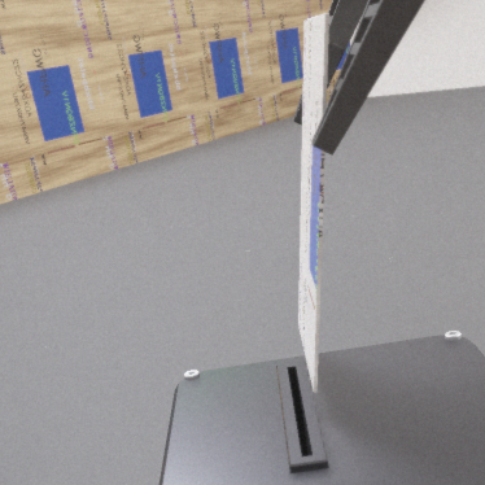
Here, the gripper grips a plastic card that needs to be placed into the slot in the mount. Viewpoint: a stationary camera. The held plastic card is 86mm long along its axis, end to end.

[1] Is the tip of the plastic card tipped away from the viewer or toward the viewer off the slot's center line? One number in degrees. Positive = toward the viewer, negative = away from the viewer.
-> 0

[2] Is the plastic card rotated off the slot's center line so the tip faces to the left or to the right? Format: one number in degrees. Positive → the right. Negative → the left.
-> -8

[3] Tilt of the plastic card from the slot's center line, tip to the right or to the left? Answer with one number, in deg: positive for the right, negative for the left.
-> -8

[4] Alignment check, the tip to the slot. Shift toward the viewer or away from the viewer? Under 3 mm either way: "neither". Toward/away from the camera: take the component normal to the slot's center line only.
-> toward

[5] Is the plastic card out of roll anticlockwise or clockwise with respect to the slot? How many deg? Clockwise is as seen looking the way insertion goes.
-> 0 degrees
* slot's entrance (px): (298, 406)
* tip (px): (306, 355)
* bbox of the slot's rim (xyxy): [287, 366, 312, 457]
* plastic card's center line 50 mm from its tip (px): (311, 174)
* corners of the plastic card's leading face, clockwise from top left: (298, 327), (301, 327), (316, 390), (313, 390)
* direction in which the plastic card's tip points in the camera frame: [0.00, 0.89, 0.45]
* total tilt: 8 degrees
